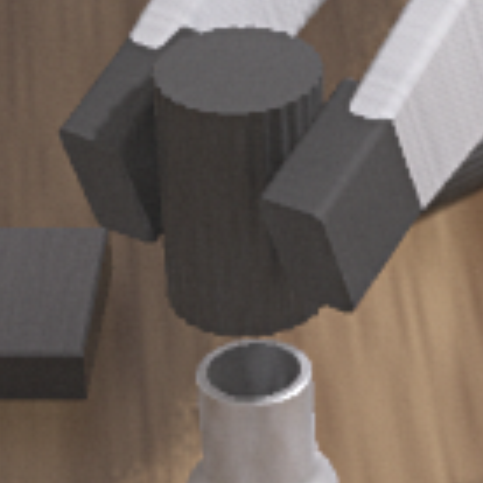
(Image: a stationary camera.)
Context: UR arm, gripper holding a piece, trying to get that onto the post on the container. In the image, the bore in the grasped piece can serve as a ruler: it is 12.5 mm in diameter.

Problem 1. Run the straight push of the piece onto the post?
Yes. It's lined up and straight, so push it straight on.
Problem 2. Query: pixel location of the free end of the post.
(253, 370)
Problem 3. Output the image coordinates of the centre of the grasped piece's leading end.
(249, 290)
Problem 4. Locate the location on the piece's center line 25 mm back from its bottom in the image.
(238, 80)
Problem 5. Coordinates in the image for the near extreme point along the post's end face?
(256, 403)
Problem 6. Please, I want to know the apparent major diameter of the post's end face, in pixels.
115 px
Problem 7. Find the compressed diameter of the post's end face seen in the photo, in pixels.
66 px
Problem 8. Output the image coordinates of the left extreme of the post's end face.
(196, 374)
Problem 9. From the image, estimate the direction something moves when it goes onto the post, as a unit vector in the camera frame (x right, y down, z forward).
[0.01, 0.83, 0.55]
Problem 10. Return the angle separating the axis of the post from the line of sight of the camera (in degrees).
55°
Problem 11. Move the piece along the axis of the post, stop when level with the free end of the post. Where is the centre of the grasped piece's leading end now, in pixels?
(254, 369)
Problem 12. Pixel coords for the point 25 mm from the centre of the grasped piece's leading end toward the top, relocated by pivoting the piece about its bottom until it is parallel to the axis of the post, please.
(234, 79)
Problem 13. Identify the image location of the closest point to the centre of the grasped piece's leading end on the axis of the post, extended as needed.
(248, 291)
